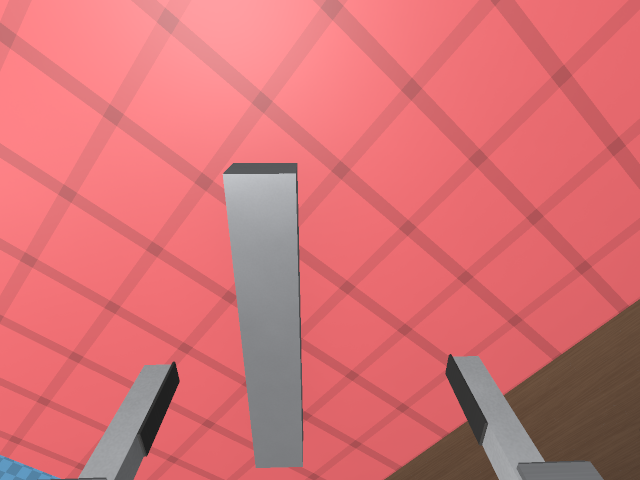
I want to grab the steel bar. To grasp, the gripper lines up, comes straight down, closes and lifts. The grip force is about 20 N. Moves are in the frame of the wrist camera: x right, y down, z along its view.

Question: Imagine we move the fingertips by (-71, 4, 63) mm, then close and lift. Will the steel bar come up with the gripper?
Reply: No

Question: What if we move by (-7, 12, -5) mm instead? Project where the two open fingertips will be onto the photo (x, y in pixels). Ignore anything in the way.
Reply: (152, 408) and (432, 400)

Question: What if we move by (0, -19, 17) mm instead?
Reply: (193, 312) and (432, 307)

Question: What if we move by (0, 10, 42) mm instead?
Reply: (211, 359) and (416, 353)

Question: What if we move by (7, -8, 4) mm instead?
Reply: (200, 347) and (461, 340)

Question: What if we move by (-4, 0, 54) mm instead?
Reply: (211, 333) and (404, 328)

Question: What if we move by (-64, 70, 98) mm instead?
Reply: (144, 419) and (300, 414)

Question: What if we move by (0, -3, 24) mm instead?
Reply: (199, 345) and (428, 339)

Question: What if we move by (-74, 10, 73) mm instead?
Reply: (106, 340) and (282, 336)
